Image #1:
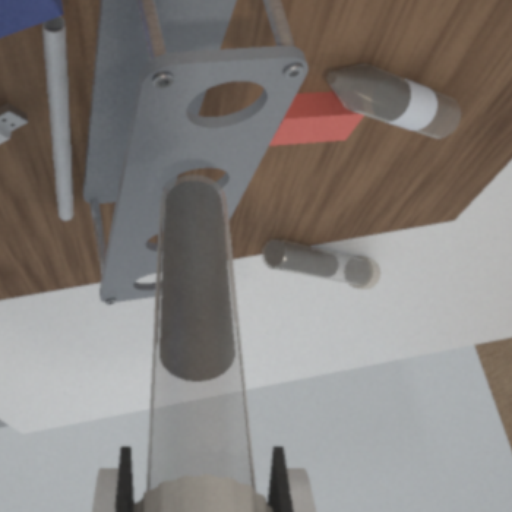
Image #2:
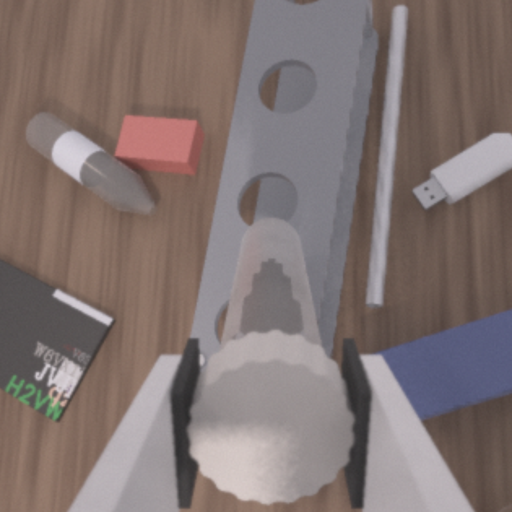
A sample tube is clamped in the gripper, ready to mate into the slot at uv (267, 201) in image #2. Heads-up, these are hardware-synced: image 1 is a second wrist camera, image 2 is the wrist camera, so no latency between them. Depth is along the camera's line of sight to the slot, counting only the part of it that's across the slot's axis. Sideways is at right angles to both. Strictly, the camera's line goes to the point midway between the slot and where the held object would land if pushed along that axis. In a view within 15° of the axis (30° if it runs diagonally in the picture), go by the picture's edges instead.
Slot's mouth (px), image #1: [195, 184]
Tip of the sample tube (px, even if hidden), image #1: [193, 202]
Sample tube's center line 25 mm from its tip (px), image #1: [194, 246]
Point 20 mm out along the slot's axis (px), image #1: [207, 233]
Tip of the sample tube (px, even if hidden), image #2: [271, 247]
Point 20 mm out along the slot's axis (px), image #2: [256, 177]
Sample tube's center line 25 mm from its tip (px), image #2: [271, 265]
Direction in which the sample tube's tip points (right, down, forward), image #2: [0.00, -0.39, 0.92]
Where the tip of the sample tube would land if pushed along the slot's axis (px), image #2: [280, 264]
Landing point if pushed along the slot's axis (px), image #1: [181, 151]
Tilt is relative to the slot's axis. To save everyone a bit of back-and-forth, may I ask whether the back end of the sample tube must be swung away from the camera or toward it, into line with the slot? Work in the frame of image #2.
Away
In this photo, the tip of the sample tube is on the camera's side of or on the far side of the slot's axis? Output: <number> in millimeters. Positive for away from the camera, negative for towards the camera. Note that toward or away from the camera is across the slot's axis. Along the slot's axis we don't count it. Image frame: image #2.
-27.3
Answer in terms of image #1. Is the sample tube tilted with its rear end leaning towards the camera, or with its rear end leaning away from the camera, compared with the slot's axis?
Towards
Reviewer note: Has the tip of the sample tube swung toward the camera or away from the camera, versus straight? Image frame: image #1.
The tip has swung 36° away from the camera.
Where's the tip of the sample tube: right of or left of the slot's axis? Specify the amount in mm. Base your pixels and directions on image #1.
2.3 mm left
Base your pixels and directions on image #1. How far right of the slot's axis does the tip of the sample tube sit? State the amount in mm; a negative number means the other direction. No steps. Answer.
-2.3
